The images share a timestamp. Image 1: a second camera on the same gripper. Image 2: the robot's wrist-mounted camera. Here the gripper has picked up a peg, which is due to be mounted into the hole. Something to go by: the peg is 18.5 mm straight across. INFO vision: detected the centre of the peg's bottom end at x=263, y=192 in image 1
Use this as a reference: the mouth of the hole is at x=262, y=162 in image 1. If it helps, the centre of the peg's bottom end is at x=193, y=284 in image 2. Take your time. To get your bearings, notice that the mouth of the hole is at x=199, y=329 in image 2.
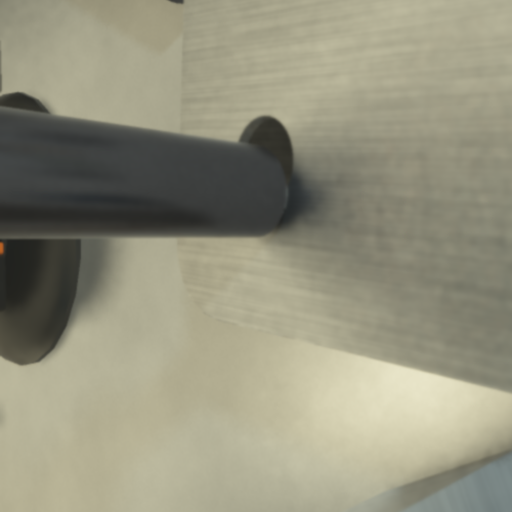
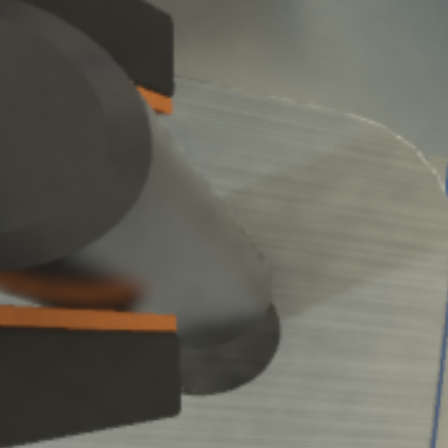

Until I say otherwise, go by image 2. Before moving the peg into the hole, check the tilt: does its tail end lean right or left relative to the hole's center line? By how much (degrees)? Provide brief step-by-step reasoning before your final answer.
Tip at x=193, y=284
50 mm back along its center line: x=89, y=213
If it were straight, that would be at x=102, y=232
The difference has a component of 12.9 px left
At about 14.56 px/mm, that's 12.9 / 14.56 = 0.9 mm
Its tail end leans asin(0.9 / 50) = 1° that way, so its tip points right
=> 1° left

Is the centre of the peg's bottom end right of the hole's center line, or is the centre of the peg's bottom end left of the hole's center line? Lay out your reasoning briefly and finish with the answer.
Tip at x=193, y=284, hole at x=199, y=329
Gap along the axis ≈ 0.4 mm
Pushed straight in, it lands at x=194, y=285
Its miss has a component of 5.5 px left
Scale that way ≈ 9.0 px/mm
Offset = 5.5 / 9.0 = 0.6 mm
=> left

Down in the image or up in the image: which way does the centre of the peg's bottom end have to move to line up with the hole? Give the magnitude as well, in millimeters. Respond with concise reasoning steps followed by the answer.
Tip at x=193, y=284, hole at x=199, y=329
Gap along the axis ≈ 0.4 mm
Pushed straight in, it lands at x=194, y=285
Its miss has a component of 44.2 px up in the image
Scale that way ≈ 7.1 px/mm
Offset = 44.2 / 7.1 = 6.2 mm
=> 6.2 mm down

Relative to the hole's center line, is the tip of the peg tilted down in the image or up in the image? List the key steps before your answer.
Tip at x=193, y=284
50 mm back along its center line: x=89, y=213
If it were straight, that would be at x=102, y=232
The difference has a component of 18.4 px up in the image
At about 10.96 px/mm, that's 18.4 / 10.96 = 1.7 mm
Its tail end leans asin(1.7 / 50) = 2° that way, so its tip points down in the image
=> down
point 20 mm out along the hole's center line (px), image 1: x=166, y=146
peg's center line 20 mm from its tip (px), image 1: x=168, y=185
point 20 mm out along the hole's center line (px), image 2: x=173, y=320
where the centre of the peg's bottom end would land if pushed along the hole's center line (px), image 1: x=265, y=192

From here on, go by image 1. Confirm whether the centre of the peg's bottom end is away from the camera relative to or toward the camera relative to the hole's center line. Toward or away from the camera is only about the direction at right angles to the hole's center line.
toward
